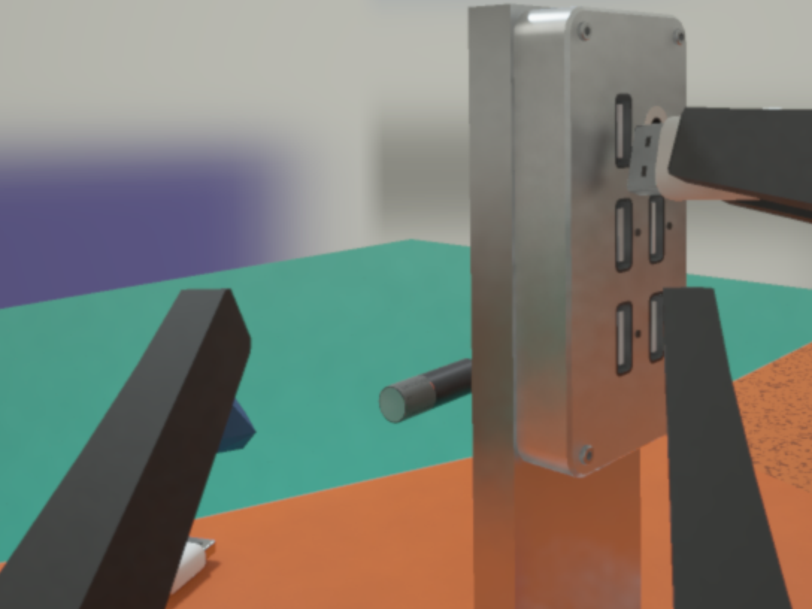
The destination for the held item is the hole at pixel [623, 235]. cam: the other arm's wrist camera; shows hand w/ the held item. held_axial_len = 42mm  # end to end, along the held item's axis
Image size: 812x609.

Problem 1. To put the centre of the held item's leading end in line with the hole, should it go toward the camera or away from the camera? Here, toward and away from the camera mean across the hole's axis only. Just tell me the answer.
away
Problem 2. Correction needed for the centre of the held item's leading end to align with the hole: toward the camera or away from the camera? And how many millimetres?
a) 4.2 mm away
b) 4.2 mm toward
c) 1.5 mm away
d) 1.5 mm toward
a
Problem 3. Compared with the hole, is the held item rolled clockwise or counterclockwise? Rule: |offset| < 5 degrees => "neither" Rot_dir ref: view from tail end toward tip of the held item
clockwise
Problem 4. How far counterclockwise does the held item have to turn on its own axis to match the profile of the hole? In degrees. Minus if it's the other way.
+18
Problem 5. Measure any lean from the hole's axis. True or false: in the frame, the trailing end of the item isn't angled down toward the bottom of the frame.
True
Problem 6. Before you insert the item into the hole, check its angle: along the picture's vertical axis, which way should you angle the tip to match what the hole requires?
Up
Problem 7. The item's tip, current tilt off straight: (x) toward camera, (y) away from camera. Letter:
y
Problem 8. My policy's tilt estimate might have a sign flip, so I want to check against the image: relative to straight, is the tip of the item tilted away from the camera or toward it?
The tip is tilted away from the camera.
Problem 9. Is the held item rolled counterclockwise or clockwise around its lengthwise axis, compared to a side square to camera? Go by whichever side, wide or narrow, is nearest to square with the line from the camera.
clockwise
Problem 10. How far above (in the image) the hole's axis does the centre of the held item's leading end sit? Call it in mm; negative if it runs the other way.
+17.2
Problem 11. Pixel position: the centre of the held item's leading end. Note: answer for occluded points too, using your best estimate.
[637, 160]
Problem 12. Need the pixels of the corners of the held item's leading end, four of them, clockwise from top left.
[634, 124], [649, 131], [640, 196], [625, 190]
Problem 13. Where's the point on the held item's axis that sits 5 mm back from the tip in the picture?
[655, 159]
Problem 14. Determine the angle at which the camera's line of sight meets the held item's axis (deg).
50 degrees
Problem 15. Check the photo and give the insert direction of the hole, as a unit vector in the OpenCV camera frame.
[-0.75, -0.02, 0.66]
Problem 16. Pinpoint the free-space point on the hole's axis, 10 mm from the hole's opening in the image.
[661, 239]
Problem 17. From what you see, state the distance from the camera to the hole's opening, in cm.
23.5 cm
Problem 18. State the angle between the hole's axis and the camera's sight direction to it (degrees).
57 degrees
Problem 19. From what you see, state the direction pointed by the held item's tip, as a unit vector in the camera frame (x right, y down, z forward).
[-0.66, 0.06, 0.74]
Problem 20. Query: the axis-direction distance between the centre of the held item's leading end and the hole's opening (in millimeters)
5.1 mm
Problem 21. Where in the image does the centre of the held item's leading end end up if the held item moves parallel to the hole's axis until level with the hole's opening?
[618, 159]
